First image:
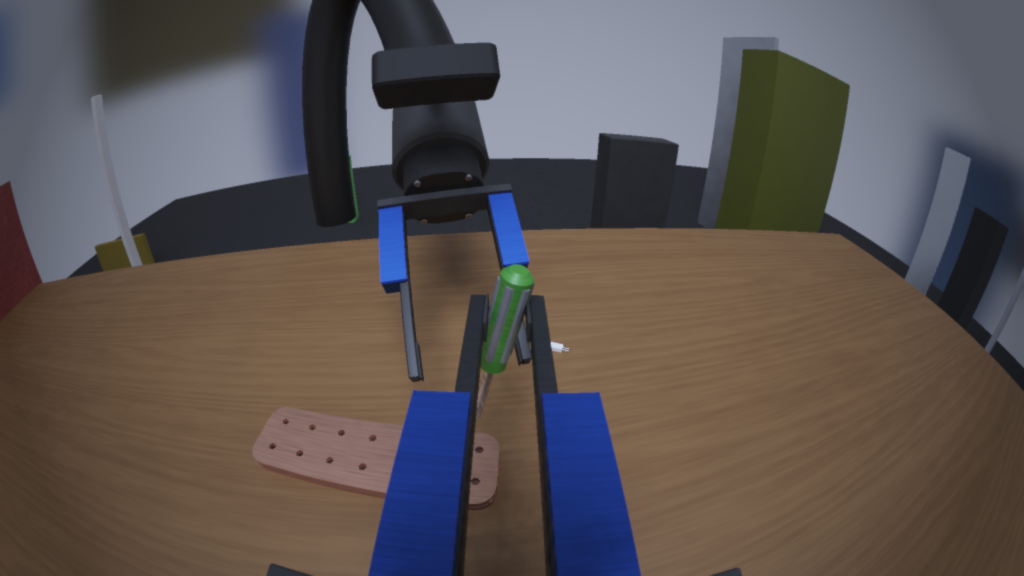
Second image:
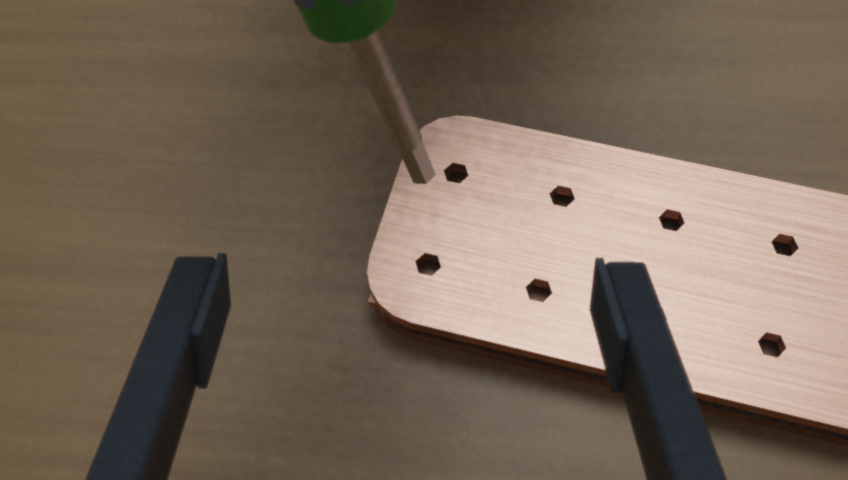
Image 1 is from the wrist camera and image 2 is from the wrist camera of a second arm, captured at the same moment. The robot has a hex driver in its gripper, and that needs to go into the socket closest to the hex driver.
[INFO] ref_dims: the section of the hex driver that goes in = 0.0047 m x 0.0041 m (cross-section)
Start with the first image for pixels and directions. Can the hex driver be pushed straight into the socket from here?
Not yet. Swing the hex driver's rear end 13° to the left and 3° further from the camera, pivoting on its tip. Roll it 3° clockwise, as seen from its rear end. Then push it straight in.
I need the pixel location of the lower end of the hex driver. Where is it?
(476, 415)
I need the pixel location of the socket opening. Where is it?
(479, 449)
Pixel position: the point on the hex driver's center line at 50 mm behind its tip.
(496, 349)
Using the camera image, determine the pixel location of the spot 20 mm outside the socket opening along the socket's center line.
(477, 430)
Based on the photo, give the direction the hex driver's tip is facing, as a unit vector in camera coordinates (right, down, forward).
[-0.24, 0.82, 0.52]
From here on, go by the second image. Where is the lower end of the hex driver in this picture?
(423, 175)
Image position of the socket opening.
(428, 264)
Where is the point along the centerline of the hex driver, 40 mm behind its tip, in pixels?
(352, 11)
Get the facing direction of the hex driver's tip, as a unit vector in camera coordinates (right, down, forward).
[0.24, 0.51, 0.82]
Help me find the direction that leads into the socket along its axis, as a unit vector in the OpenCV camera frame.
[0.03, 0.47, 0.88]
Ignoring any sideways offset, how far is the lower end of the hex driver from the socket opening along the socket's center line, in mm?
33.6 mm
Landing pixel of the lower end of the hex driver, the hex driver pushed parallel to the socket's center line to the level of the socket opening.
(428, 263)
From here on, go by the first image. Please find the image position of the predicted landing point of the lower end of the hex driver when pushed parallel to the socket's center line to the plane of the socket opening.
(479, 450)
